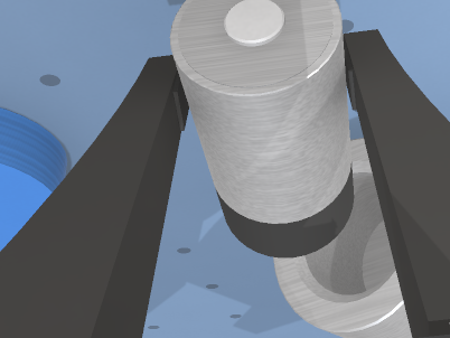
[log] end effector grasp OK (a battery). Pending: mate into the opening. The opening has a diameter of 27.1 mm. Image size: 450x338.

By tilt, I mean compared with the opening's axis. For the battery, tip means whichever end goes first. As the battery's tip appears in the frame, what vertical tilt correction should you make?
Tip tilted up
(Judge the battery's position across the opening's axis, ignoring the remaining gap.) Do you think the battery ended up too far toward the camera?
Yes
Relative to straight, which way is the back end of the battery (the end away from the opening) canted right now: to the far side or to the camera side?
Camera side
